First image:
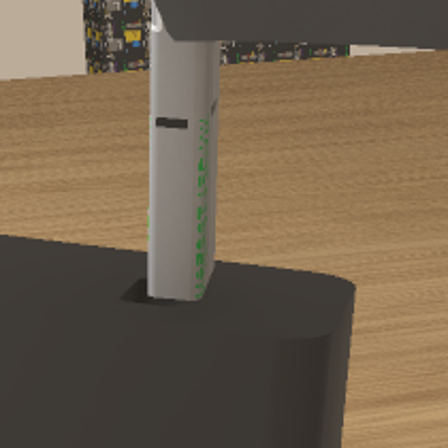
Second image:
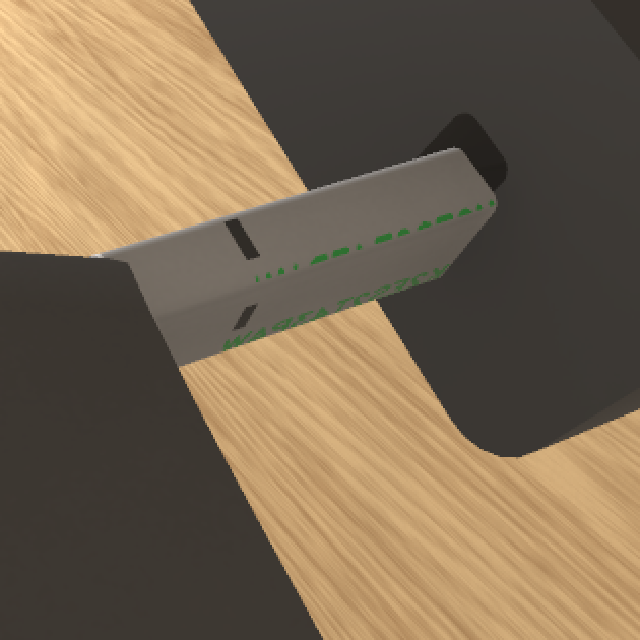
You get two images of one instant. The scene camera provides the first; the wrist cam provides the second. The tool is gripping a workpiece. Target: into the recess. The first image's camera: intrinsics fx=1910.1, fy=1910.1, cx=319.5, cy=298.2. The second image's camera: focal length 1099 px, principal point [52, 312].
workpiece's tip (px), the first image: [181, 279]
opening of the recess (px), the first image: [157, 291]
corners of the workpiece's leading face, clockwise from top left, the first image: [164, 257], [216, 262], [200, 301], [145, 296]
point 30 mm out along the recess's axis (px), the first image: [170, 109]
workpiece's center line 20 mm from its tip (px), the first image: [184, 163]
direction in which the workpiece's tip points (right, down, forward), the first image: [-0.05, 0.91, 0.42]
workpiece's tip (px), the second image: [445, 214]
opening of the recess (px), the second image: [444, 184]
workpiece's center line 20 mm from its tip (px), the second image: [298, 262]
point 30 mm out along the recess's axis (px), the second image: [243, 226]
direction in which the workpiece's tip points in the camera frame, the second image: [0.90, -0.28, 0.32]
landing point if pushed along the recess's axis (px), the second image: [461, 211]
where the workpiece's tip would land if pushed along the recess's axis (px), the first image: [180, 294]

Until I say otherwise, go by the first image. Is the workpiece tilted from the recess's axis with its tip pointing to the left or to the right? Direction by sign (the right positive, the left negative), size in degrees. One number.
3

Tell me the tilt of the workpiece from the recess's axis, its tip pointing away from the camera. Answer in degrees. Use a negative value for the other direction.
10

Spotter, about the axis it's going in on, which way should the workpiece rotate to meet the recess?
Clockwise

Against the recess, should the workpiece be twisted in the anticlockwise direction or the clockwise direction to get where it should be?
clockwise

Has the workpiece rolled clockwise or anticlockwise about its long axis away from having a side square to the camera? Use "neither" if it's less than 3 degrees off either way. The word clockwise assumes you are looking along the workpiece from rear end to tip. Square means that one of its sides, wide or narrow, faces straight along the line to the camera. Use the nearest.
clockwise

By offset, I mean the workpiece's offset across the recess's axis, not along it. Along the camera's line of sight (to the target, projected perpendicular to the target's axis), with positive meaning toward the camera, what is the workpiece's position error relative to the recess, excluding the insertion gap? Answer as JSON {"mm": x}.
{"mm": 1}

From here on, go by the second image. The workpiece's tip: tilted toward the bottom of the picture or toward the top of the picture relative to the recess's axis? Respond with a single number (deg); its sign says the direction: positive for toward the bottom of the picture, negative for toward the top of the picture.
-4

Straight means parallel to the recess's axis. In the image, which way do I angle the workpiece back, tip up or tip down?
Tip down

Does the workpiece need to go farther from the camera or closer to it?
Farther from the camera, by 2 mm.

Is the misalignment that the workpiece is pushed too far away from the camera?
No
